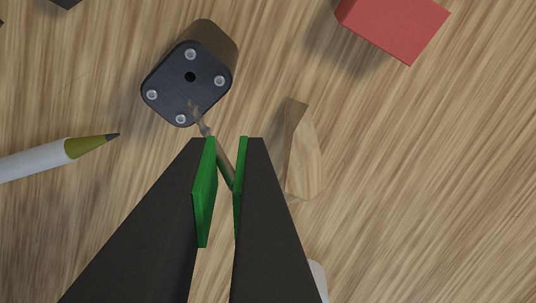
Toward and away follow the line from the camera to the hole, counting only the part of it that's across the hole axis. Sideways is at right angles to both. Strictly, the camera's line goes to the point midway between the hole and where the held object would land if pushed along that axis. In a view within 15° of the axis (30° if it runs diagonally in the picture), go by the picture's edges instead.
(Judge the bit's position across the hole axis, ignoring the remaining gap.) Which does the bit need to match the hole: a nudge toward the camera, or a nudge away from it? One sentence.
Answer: It needs a nudge toward the camera.
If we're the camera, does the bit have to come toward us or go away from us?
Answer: toward us
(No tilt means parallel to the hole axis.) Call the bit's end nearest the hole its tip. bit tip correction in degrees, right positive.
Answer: 19
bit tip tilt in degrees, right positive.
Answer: -19
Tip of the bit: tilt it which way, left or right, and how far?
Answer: 19° to the right
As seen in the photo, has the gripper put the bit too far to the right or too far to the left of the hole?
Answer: It has put it too far to the right.
